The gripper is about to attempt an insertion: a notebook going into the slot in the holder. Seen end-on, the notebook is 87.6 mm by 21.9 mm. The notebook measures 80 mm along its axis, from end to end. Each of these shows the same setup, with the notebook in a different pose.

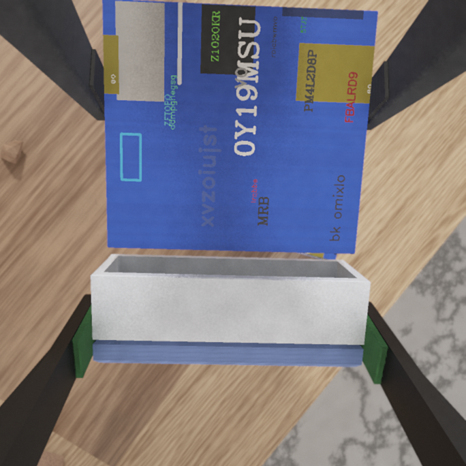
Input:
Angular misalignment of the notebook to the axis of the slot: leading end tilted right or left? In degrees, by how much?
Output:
0.0°

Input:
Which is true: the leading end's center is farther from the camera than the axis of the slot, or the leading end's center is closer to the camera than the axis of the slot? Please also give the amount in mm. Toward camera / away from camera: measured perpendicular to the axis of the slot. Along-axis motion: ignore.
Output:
0.0 mm

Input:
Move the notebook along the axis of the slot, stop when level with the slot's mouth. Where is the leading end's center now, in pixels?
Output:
(230, 266)

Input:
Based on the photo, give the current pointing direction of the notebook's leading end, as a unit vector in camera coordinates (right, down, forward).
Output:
[-0.03, 0.98, 0.20]

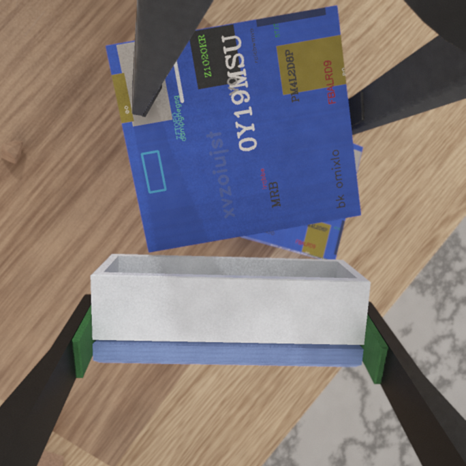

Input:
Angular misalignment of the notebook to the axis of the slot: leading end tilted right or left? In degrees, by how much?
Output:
Right, 11.7°

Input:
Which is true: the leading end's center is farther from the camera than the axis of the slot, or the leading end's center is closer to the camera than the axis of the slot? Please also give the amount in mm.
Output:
Farther, 23.7 mm

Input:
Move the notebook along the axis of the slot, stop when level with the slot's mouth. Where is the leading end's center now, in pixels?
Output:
(251, 253)

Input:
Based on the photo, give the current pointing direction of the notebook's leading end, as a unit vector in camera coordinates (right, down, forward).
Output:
[0.17, 0.97, 0.18]
